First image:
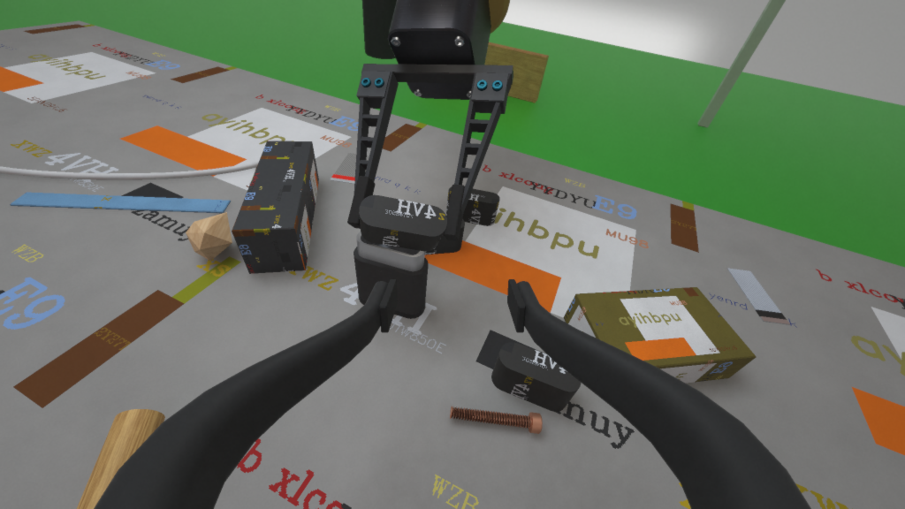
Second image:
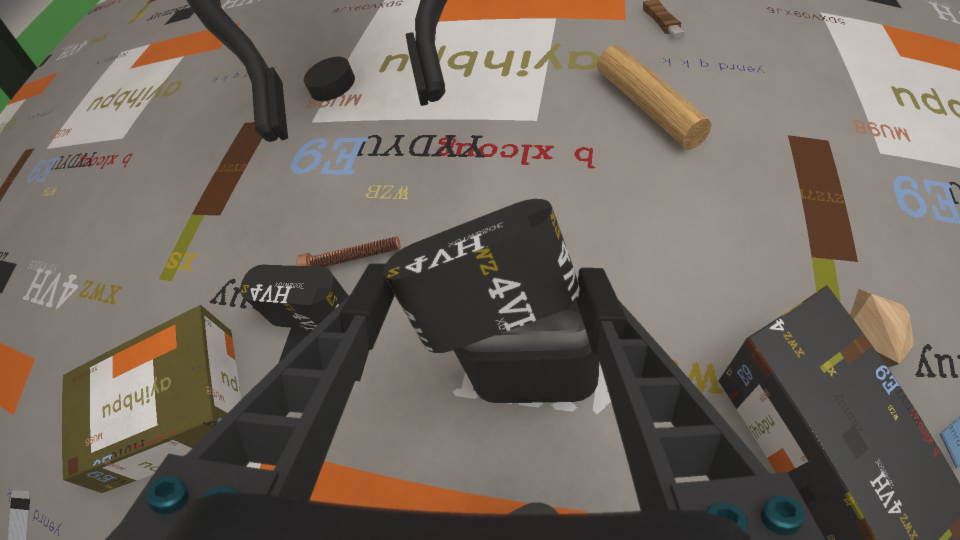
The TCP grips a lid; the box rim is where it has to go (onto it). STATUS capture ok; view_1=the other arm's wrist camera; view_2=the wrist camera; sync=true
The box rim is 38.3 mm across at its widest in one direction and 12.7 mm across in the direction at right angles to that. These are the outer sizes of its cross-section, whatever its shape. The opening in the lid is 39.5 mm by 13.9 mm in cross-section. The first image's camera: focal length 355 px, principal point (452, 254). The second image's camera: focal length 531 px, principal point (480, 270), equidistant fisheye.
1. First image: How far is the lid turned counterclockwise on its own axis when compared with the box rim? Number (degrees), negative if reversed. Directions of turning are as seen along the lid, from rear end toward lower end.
14.6

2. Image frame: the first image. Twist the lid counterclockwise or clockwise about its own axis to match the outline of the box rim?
clockwise
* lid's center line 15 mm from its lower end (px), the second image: (478, 265)

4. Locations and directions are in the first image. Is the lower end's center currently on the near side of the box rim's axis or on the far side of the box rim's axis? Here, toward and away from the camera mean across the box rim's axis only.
far side

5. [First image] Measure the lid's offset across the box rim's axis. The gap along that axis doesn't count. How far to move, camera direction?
1 mm toward the camera.

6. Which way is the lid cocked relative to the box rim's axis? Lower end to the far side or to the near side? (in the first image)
far side

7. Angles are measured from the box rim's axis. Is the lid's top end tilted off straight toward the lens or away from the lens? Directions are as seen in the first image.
Toward the lens, 28.7 degrees.
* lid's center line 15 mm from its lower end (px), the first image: (402, 222)
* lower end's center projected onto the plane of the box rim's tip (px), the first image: (400, 241)
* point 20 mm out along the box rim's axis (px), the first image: (389, 212)
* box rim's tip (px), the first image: (390, 242)

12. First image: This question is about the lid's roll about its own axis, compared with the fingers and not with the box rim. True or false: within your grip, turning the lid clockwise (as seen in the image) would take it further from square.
False
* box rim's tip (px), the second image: (520, 312)

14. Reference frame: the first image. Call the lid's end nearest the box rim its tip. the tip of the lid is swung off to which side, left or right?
left

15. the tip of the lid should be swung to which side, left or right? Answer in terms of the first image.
right
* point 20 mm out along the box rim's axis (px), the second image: (511, 272)
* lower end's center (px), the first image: (400, 233)
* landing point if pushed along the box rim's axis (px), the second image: (503, 323)
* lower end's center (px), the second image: (500, 314)

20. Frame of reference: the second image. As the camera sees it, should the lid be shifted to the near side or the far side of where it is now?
the far side

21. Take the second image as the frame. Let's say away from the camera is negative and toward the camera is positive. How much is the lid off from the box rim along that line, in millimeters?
+2 mm
